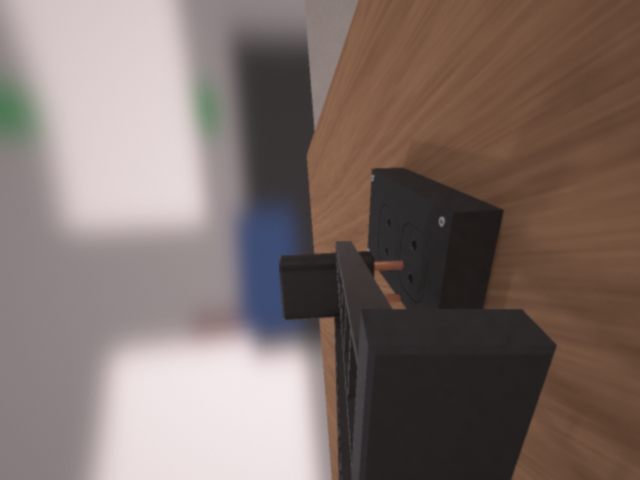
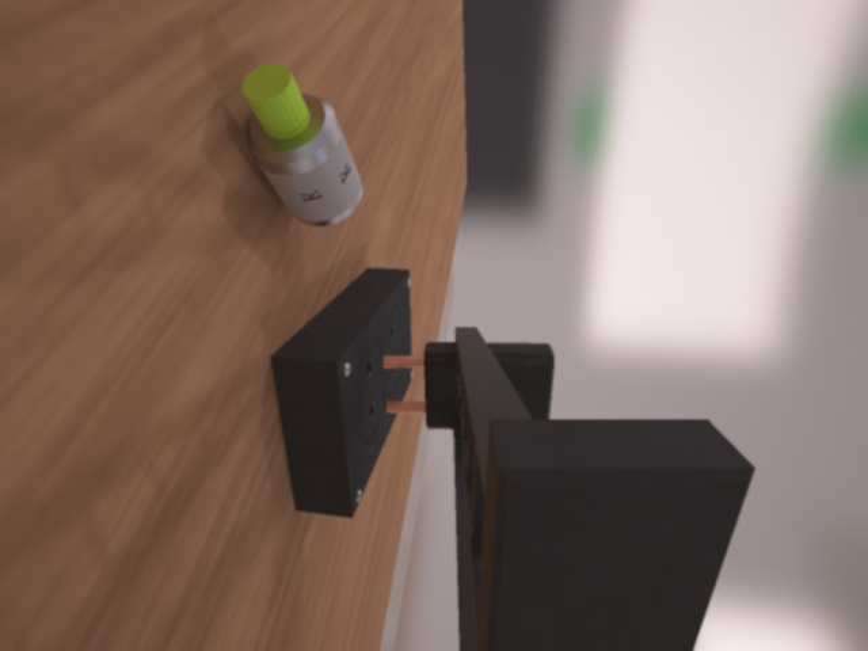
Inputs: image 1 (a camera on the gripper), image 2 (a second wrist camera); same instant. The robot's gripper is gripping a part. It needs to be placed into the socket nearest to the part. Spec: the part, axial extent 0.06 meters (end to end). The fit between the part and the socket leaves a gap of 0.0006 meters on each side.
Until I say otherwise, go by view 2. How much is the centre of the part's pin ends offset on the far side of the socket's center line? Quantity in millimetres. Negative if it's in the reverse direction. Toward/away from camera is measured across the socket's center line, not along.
-9

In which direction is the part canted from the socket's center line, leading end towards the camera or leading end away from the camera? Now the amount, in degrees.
Towards, 4°

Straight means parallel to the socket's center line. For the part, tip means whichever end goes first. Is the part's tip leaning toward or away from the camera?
It's leaning toward the camera.

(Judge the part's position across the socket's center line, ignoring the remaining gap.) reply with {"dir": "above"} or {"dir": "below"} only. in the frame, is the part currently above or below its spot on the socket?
{"dir": "above"}

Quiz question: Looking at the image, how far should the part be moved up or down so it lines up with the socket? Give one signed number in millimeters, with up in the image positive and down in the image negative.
-3 mm
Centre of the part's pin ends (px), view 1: (401, 281)
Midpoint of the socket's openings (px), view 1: (411, 262)
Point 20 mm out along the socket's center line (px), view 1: (374, 265)
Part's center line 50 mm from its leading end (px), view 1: (301, 287)
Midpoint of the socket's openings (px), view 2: (371, 390)
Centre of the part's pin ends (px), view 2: (384, 384)
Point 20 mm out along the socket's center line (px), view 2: (421, 395)
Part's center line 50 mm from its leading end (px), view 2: (521, 387)
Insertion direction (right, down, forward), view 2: [-0.99, -0.06, 0.16]
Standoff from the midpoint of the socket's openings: 8 mm
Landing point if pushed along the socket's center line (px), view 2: (365, 383)
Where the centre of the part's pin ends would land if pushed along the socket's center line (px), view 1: (415, 280)

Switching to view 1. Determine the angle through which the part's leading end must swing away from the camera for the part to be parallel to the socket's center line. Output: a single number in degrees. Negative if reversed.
5

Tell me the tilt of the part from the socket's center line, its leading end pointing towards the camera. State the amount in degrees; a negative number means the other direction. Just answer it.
5
